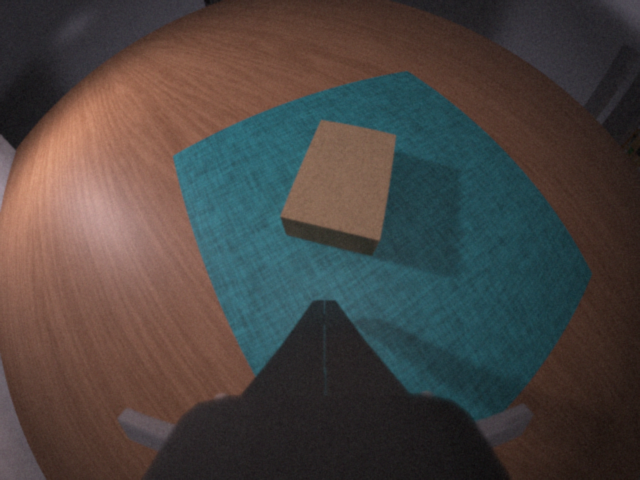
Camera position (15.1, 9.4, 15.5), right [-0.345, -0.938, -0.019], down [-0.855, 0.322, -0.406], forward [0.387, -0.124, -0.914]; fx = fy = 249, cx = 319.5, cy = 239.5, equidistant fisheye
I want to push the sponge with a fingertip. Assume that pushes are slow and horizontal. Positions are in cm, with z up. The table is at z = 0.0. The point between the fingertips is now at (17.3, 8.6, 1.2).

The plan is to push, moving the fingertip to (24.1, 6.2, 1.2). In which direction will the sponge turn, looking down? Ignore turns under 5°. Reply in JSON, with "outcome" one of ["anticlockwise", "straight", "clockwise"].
{"outcome": "clockwise"}

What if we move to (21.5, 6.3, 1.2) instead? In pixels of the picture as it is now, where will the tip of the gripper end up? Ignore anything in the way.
(334, 229)

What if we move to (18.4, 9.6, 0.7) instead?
(302, 293)

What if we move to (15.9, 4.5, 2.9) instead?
(406, 294)

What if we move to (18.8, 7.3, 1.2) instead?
(335, 272)

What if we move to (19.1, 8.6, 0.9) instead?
(314, 277)
